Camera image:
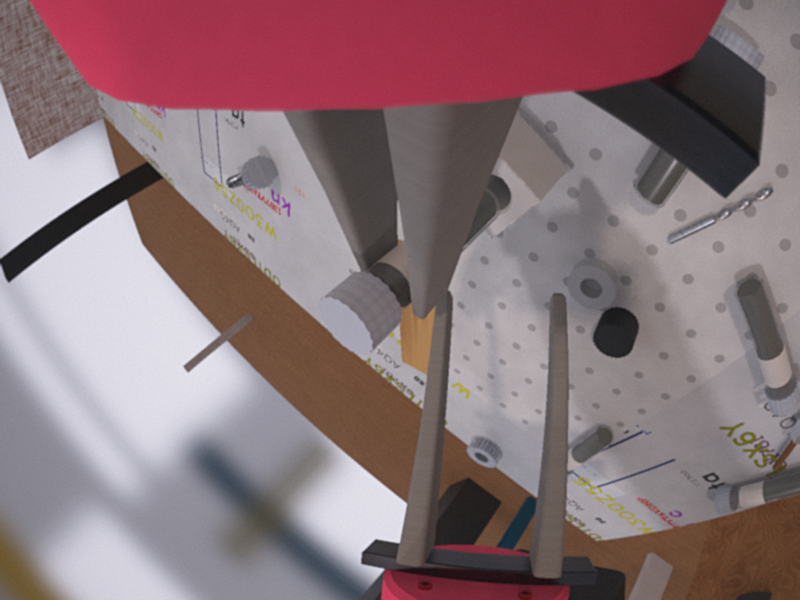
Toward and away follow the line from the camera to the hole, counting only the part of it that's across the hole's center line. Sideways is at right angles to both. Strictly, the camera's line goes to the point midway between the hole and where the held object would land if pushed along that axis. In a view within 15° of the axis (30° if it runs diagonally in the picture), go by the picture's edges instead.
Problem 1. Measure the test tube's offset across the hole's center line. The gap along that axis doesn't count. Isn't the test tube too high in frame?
No

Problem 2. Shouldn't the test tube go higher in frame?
Yes

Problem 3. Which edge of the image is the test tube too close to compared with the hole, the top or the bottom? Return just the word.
bottom
